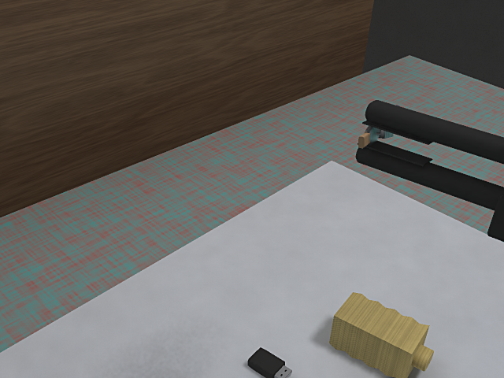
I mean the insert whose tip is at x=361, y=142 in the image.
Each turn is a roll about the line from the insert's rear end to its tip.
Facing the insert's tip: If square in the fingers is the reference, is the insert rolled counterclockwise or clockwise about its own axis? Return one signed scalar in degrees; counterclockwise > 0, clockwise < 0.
11.4
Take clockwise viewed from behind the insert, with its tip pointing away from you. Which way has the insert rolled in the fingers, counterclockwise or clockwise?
Clockwise
